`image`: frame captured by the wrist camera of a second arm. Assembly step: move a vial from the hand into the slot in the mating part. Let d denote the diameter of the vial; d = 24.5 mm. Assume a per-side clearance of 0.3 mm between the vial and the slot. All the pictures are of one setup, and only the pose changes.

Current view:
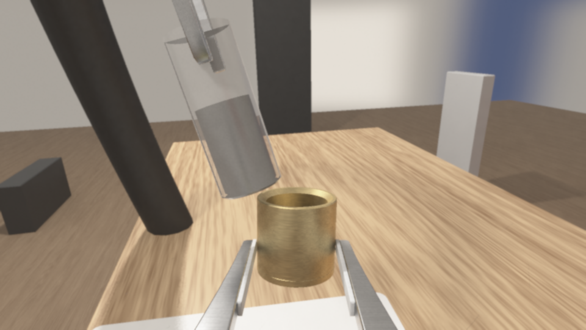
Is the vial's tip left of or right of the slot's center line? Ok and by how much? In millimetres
left, 17.7 mm
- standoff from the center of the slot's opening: 4.2 mm

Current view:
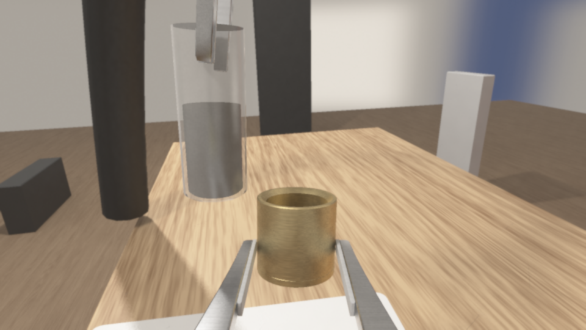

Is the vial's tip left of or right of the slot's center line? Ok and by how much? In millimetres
left, 32.0 mm
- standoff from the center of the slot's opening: 2.0 mm

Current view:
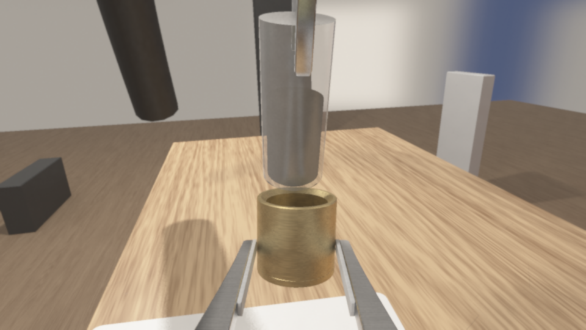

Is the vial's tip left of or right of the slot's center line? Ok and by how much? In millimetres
left, 1.9 mm
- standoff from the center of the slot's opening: 7.7 mm

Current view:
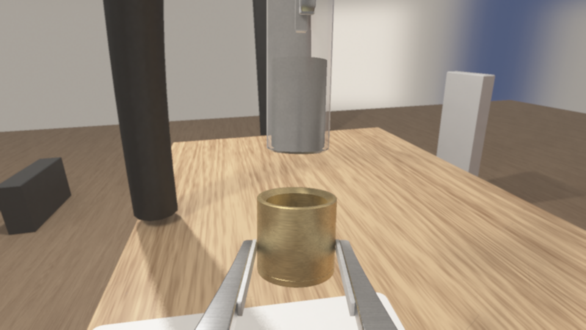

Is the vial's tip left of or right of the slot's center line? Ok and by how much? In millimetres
0.0 mm
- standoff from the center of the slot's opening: 18.8 mm

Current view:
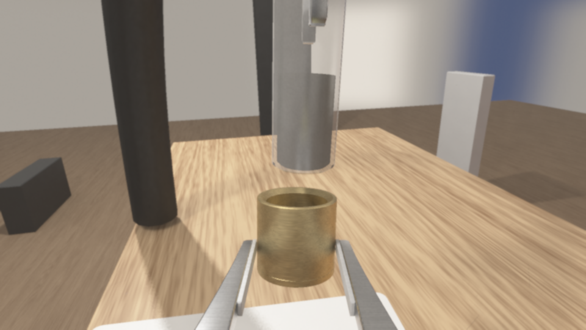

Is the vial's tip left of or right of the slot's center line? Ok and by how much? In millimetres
right, 2.2 mm
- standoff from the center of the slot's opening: 13.4 mm

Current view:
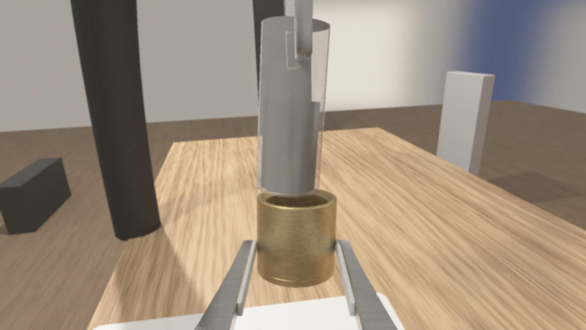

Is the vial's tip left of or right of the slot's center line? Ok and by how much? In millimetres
left, 3.8 mm
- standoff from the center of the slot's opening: 3.9 mm

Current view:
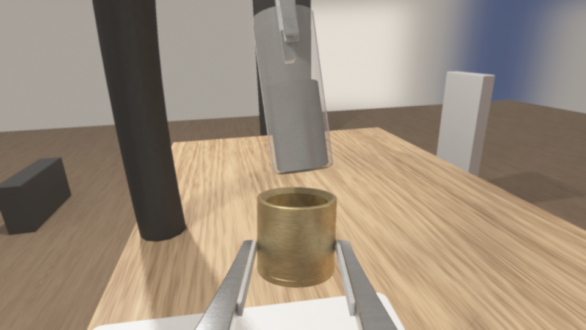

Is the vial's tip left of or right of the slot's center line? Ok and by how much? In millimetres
right, 2.4 mm
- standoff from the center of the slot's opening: 10.5 mm

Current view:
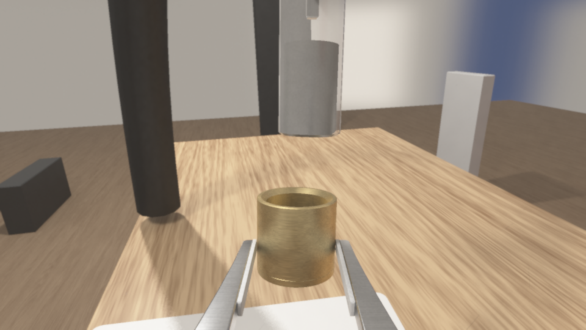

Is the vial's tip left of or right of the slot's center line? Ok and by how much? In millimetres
right, 4.4 mm
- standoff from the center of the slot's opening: 24.7 mm
